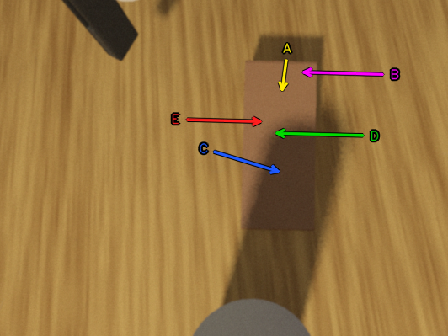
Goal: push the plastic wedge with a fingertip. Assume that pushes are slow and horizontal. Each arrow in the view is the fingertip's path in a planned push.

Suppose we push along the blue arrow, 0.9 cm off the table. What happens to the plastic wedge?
It slides, and turns counterclockwise by about 35° (seen from above).
